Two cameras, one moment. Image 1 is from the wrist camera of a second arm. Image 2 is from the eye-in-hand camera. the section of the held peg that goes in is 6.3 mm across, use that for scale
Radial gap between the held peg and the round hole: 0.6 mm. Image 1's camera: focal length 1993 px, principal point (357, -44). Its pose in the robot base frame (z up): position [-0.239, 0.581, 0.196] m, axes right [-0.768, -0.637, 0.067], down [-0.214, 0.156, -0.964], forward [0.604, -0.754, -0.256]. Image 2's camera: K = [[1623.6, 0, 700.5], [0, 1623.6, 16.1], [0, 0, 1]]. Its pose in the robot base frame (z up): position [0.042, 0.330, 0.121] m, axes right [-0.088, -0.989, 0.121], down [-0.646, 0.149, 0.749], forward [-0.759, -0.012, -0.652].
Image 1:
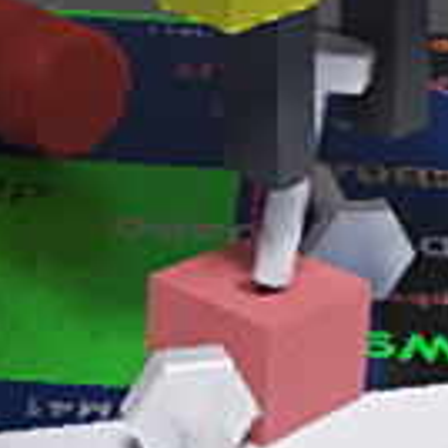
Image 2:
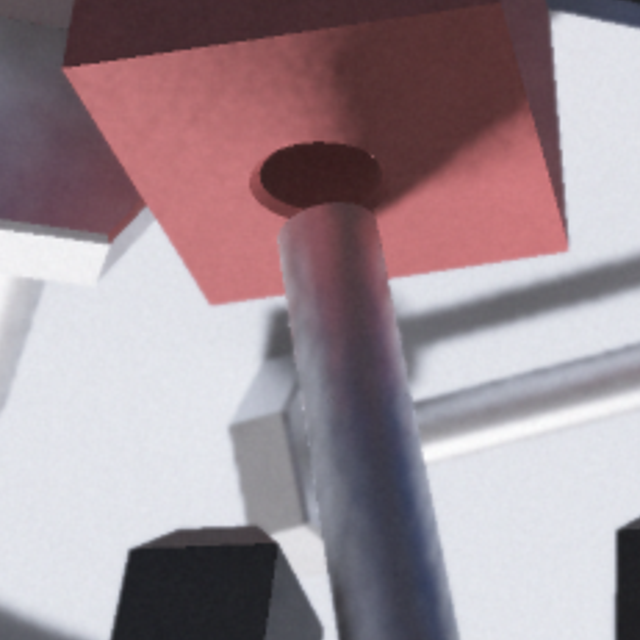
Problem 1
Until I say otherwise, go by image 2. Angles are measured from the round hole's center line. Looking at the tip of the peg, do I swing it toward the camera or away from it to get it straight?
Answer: Toward
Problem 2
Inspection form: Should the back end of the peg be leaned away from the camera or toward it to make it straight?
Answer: The back end should be leaned 2° away from the camera.
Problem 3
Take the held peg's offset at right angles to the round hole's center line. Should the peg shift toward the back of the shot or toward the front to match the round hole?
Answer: Toward the front
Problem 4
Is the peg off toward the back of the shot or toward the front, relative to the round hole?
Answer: Toward the back
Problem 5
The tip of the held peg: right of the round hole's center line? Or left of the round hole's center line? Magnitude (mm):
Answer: right, 0.6 mm
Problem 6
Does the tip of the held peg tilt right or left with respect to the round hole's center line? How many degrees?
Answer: left, 9°
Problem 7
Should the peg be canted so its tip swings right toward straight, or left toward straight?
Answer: Right
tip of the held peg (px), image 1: (272, 279)
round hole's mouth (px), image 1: (259, 284)
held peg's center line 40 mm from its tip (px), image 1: (316, 41)
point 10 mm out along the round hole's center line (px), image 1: (263, 227)
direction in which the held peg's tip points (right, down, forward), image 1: [-0.18, 0.97, 0.14]
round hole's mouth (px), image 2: (320, 183)
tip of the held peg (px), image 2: (327, 233)
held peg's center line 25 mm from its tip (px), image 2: (392, 602)
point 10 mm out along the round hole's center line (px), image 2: (315, 320)
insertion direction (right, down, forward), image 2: [-0.12, -0.75, 0.65]
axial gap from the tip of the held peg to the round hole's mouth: 1.9 mm
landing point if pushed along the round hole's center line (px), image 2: (328, 208)
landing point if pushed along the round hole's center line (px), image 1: (271, 289)
